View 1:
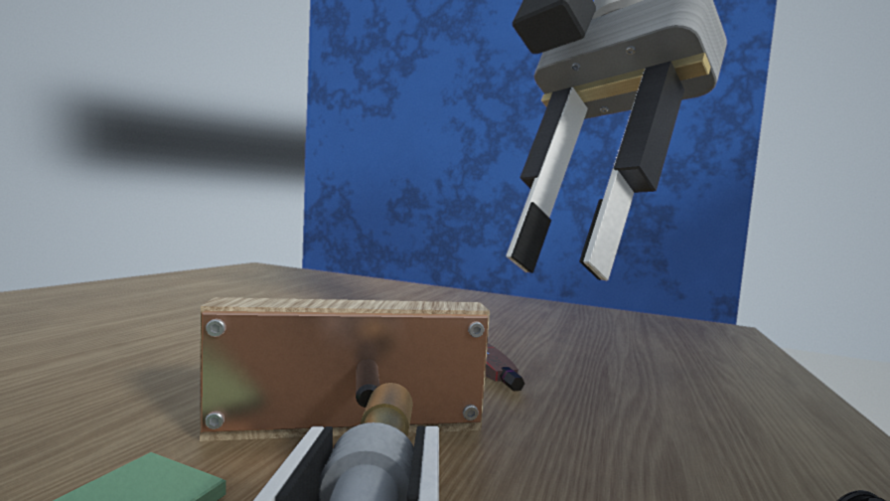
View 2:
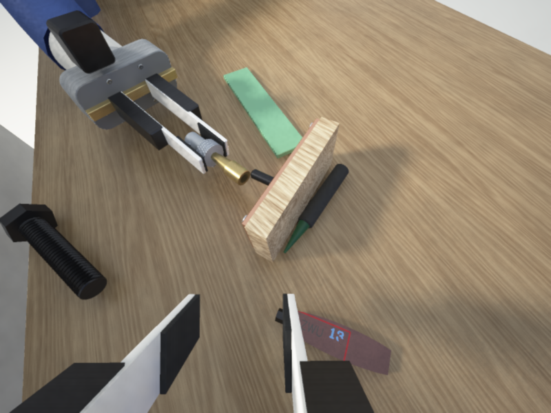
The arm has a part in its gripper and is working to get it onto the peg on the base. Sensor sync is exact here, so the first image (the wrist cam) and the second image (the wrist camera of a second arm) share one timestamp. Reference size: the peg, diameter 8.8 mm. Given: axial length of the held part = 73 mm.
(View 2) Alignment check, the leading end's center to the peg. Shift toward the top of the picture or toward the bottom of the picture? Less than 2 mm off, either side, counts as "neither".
Up
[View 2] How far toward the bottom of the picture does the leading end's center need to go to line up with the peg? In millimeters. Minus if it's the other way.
-7
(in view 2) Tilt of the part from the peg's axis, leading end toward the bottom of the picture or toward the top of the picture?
Down
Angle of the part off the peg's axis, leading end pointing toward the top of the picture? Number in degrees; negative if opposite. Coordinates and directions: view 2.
-10
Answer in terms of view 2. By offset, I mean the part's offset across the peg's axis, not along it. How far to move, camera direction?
3 mm away from the camera.
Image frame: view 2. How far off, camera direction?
3 mm too close to the camera.
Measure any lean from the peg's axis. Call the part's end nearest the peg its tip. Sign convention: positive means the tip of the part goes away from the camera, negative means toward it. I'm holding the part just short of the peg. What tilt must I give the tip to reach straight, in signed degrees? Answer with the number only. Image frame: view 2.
3
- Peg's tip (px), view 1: [368, 397]
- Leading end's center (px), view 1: [390, 403]
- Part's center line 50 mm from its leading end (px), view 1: [367, 490]
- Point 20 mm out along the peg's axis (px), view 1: [369, 425]
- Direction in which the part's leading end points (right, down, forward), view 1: [-0.01, -0.06, 1.00]
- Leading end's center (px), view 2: [244, 178]
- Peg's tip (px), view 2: [252, 173]
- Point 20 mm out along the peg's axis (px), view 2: [234, 164]
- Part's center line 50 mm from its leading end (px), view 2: [206, 150]
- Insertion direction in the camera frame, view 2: [0.86, 0.41, -0.30]
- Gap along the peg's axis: 4 mm
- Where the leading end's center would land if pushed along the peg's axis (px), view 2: [247, 179]
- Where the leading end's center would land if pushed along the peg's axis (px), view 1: [390, 399]
